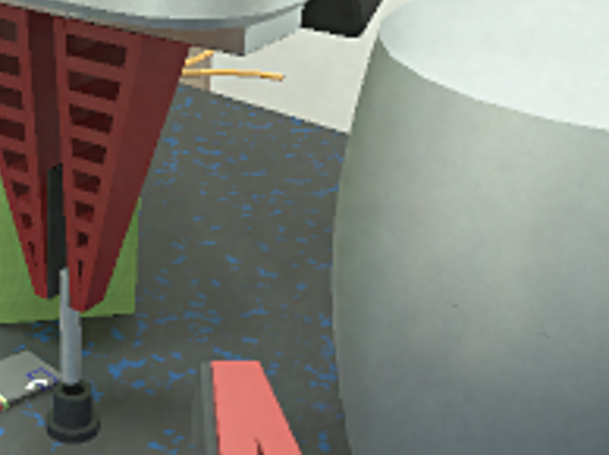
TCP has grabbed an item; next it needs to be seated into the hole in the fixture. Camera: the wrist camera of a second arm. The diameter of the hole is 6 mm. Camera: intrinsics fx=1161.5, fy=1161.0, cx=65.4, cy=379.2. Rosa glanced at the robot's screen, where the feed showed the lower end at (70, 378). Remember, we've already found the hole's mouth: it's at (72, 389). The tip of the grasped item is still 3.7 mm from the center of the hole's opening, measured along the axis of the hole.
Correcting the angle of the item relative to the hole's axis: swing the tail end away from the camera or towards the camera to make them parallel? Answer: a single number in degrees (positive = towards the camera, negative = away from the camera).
-1

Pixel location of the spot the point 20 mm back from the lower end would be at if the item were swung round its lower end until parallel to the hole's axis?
(71, 309)

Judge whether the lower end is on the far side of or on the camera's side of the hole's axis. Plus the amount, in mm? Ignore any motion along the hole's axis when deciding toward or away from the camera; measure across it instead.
Camera's side, 0.5 mm

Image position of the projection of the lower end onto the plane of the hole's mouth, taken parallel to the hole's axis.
(70, 390)

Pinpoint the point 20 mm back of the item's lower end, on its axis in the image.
(70, 309)

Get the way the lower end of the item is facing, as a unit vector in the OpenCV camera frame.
[0.01, 0.83, 0.55]

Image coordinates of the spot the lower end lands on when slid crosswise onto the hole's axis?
(73, 377)
